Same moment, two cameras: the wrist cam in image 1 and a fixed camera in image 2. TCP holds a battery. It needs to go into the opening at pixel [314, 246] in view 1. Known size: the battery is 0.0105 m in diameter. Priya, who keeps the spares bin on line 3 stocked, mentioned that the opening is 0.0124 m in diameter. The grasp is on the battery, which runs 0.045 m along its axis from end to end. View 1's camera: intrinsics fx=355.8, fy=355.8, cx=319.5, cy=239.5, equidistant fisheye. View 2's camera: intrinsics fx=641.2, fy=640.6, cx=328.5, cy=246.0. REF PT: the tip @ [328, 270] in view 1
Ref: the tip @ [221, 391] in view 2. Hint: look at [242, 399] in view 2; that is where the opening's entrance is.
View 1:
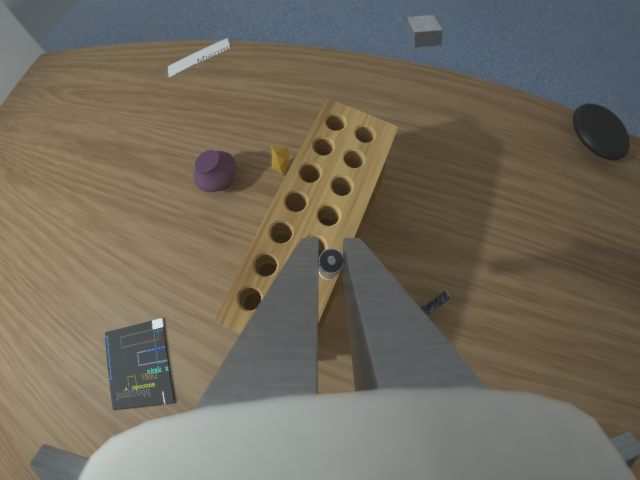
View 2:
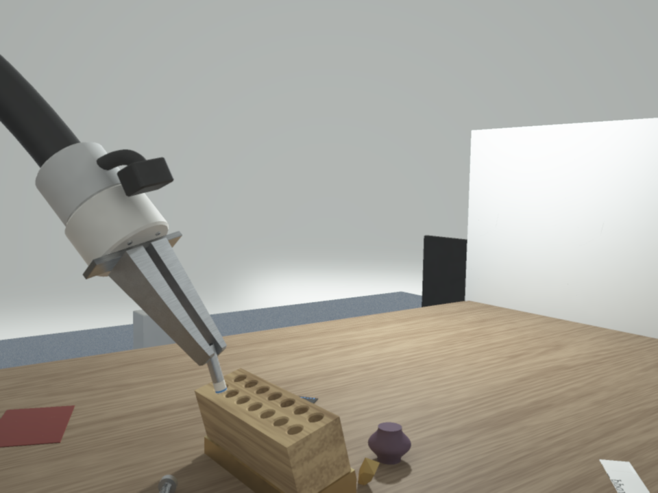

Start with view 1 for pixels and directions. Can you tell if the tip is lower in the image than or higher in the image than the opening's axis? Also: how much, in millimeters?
15.6 mm lower
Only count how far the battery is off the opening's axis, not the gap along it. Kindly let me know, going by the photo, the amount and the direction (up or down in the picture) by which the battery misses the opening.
Down, 15.6 mm
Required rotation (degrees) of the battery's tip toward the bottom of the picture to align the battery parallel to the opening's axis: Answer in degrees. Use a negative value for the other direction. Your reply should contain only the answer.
6
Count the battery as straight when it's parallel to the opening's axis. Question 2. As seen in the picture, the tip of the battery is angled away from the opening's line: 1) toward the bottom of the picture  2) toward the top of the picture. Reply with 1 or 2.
2
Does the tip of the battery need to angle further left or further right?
Further left
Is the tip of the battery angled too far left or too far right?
Too far right
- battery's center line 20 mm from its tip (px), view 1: [329, 266]
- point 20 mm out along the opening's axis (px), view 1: [316, 236]
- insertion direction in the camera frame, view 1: [-0.07, 0.27, 0.96]
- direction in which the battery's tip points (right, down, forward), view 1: [0.00, 0.17, 0.99]
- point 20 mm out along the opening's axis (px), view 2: [237, 379]
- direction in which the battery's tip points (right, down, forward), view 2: [0.25, 0.96, 0.14]
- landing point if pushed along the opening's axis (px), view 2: [224, 402]
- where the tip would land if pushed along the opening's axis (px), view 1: [326, 274]
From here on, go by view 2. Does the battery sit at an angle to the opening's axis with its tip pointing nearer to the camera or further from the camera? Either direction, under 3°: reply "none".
nearer
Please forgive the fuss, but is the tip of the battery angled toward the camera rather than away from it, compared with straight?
Yes
